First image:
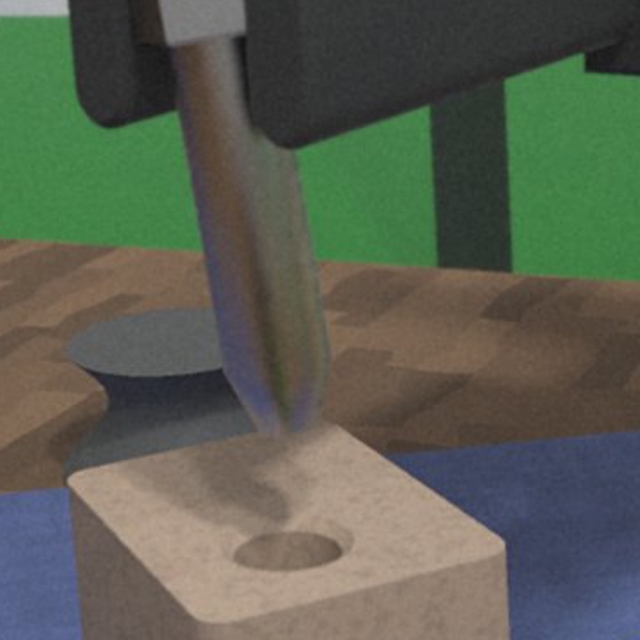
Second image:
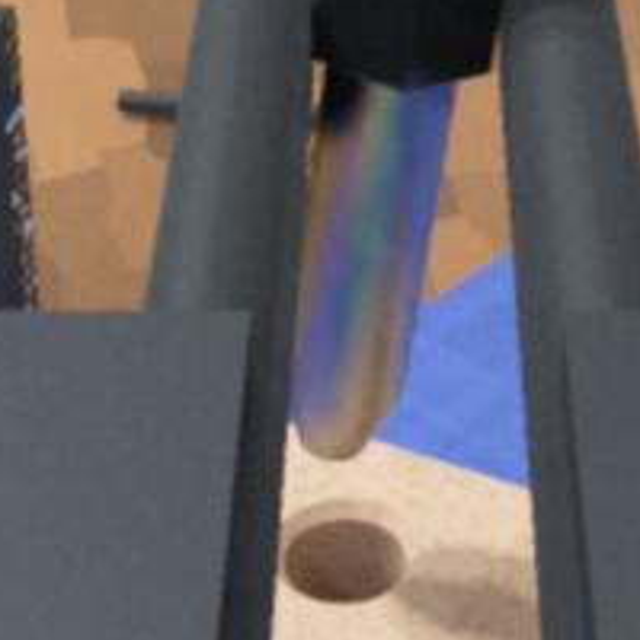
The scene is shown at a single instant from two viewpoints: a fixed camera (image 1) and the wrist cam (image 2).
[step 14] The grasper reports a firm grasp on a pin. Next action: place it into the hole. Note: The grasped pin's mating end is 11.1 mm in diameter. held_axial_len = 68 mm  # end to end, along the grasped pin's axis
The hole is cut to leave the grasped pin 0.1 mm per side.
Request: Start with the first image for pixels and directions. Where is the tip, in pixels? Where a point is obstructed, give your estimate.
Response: (288, 426)

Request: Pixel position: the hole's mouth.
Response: (287, 542)

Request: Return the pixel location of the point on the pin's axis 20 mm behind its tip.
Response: (255, 234)

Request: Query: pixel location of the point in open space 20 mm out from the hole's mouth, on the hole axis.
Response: (273, 357)

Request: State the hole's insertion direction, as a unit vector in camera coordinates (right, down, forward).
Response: [0.08, 0.98, 0.20]

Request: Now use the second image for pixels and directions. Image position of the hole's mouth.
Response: (344, 549)

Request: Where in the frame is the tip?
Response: (332, 438)

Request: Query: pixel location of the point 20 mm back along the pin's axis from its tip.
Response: (362, 251)

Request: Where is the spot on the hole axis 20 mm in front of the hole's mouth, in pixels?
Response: (342, 368)

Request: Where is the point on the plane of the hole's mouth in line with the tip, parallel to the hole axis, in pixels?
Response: (334, 552)

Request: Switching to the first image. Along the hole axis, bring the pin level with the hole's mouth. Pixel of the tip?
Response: (296, 543)

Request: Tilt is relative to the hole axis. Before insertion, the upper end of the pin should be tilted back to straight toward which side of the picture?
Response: Right

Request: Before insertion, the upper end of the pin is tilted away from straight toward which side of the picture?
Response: Left

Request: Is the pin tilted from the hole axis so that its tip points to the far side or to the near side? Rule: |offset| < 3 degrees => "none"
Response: near side
